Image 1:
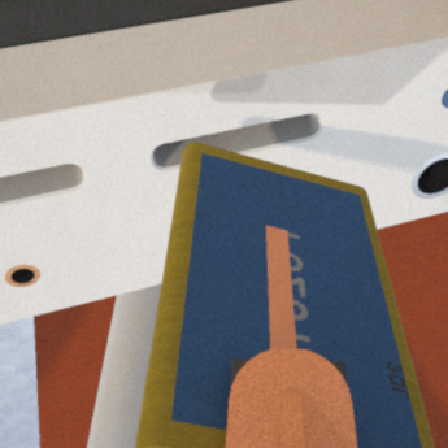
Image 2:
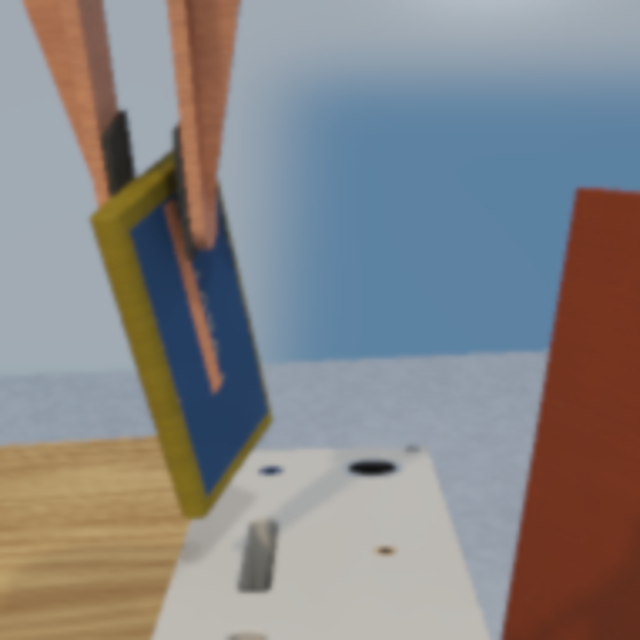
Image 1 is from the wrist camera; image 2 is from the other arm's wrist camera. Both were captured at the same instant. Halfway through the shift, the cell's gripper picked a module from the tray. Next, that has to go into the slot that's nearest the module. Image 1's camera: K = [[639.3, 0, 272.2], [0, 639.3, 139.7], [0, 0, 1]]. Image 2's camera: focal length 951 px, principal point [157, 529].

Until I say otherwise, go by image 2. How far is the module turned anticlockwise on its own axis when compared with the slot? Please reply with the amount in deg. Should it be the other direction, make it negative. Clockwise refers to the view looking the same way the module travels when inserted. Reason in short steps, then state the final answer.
Across its tip, its midline runs from [219, 465] to [241, 466]
Matched to the slot, that would run from [218, 468] to [242, 464]
So it's rolled about 22° clockwise
=> -22
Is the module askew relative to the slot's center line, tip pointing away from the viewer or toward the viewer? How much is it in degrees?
14 degrees away
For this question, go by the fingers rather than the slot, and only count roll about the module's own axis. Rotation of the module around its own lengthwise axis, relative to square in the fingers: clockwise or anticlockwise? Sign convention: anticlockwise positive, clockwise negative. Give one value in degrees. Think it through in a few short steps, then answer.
Across its tip, its midline runs from [219, 465] to [241, 466]
Square in the fingers, that would run from [218, 467] to [241, 464]
So it's rolled about 17° clockwise
=> -17
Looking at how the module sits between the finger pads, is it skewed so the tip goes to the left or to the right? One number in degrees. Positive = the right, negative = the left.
8
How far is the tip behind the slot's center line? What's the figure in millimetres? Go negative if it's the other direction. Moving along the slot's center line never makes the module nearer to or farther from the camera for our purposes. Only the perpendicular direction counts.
4.5
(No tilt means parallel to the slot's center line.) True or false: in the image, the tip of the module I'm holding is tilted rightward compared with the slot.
True
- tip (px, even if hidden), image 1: [276, 176]
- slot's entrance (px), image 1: [240, 141]
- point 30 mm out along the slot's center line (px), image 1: [268, 210]
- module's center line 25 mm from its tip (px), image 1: [280, 237]
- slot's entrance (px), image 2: [259, 552]
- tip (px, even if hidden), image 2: [230, 466]
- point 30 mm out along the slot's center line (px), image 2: [254, 454]
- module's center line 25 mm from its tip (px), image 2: [210, 390]
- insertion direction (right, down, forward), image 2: [0.08, 0.92, 0.38]
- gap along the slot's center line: 25.4 mm
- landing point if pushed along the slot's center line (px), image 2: [234, 547]
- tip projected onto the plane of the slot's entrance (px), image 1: [251, 119]
